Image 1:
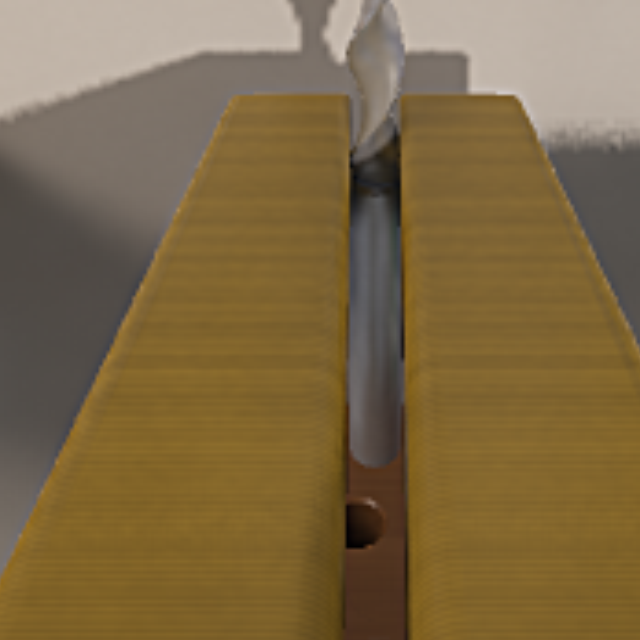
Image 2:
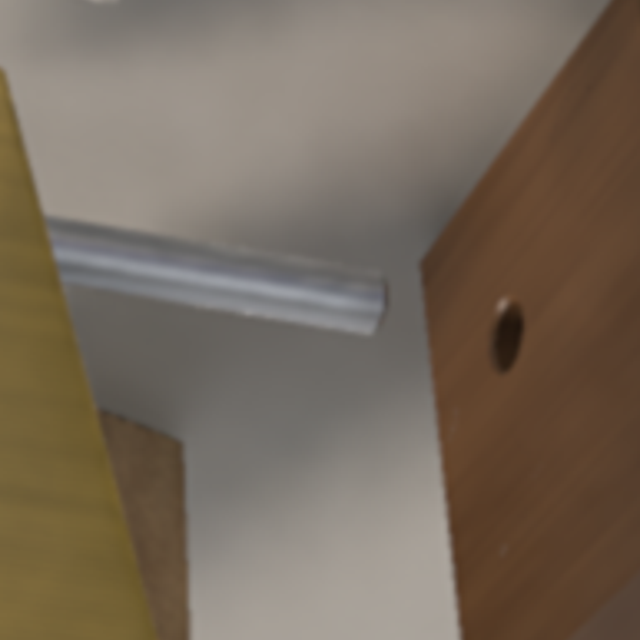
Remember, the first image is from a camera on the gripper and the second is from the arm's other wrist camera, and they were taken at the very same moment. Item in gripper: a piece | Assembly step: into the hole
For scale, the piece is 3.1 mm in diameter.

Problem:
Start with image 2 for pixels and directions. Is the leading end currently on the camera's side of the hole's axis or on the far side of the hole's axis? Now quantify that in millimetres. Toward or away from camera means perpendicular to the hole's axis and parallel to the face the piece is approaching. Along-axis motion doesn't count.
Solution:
camera's side, 1.1 mm

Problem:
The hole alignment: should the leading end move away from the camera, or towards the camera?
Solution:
away

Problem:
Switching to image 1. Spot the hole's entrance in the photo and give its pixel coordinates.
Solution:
(356, 522)

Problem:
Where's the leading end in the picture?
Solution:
(375, 450)

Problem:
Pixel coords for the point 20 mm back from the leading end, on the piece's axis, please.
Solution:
(375, 206)

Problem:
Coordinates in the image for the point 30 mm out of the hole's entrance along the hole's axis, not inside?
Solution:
(353, 163)

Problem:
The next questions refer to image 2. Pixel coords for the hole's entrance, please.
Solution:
(505, 335)

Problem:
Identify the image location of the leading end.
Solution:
(378, 303)

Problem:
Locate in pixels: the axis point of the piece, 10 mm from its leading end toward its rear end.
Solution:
(177, 269)

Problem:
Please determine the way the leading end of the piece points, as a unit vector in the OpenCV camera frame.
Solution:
[0.97, 0.18, 0.17]

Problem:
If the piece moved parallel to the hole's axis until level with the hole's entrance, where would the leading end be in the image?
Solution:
(516, 326)

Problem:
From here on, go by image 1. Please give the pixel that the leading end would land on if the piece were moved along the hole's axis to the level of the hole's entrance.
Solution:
(375, 525)

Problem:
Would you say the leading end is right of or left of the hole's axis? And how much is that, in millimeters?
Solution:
right, 1.2 mm

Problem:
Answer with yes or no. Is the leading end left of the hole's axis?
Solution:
no

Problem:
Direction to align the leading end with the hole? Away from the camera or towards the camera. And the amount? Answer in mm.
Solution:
away, 0.2 mm
